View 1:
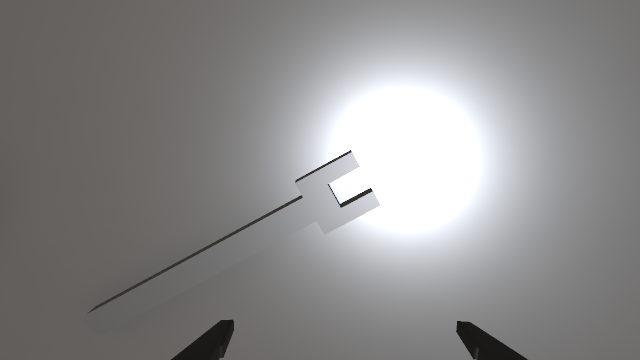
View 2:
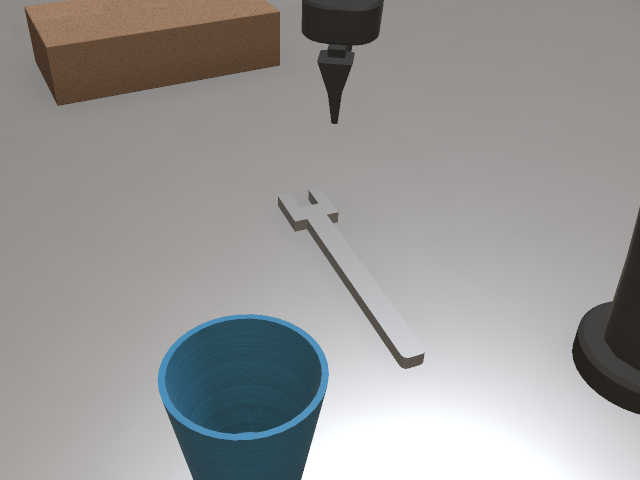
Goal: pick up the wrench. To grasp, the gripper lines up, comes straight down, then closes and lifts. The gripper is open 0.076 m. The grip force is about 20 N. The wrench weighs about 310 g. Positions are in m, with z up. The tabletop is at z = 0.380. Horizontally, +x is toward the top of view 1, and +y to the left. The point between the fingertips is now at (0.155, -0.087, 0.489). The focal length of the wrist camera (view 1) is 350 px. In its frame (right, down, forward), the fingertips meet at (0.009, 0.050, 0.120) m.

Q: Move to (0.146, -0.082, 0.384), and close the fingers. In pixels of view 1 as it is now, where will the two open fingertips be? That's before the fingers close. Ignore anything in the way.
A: (266, 239) and (385, 240)

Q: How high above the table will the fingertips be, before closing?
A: 0.004 m

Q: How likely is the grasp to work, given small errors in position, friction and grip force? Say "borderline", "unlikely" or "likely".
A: unlikely

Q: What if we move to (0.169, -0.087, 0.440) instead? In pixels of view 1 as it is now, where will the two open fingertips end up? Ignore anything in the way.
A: (257, 235) and (418, 237)

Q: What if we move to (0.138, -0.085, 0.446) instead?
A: (254, 303) and (416, 304)

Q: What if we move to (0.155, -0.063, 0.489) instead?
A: (166, 324) and (388, 326)

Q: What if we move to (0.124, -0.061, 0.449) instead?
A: (203, 333) and (365, 334)

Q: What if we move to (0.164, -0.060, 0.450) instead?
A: (194, 254) and (365, 256)

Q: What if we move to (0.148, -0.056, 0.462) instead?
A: (177, 302) and (358, 303)
